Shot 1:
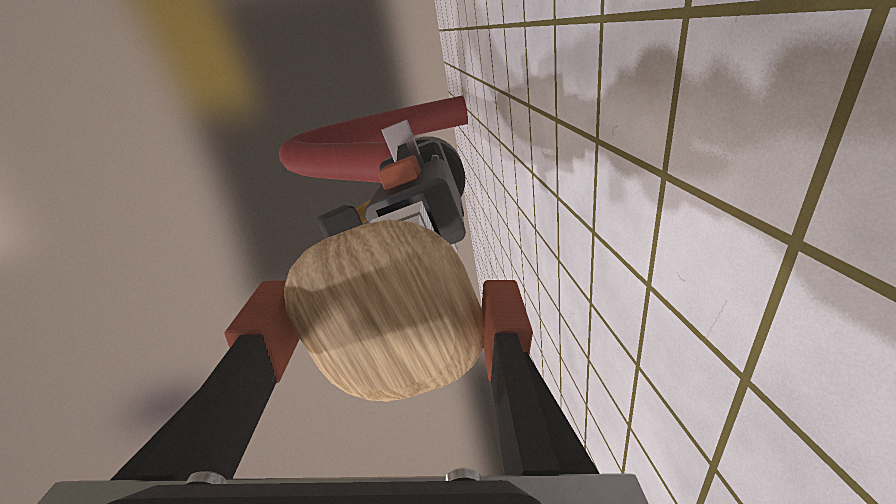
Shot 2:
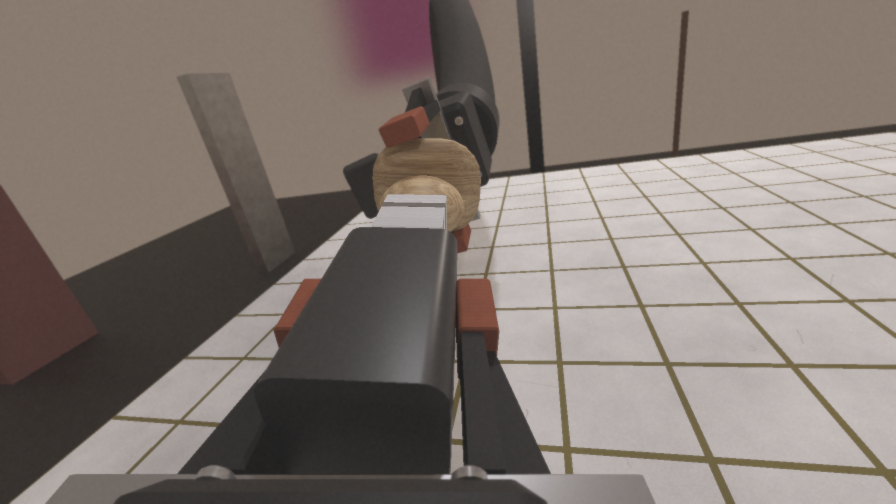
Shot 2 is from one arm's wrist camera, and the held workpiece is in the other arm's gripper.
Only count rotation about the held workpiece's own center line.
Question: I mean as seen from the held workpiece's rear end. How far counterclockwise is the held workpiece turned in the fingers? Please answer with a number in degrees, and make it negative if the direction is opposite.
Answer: 21
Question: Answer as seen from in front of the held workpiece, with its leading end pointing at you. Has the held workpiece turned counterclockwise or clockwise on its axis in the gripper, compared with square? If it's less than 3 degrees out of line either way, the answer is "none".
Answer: clockwise
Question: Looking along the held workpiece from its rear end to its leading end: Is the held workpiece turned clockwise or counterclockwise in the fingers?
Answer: counterclockwise
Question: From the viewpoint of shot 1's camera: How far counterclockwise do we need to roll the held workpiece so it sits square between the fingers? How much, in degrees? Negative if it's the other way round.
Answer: -21
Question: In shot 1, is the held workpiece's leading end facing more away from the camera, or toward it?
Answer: away
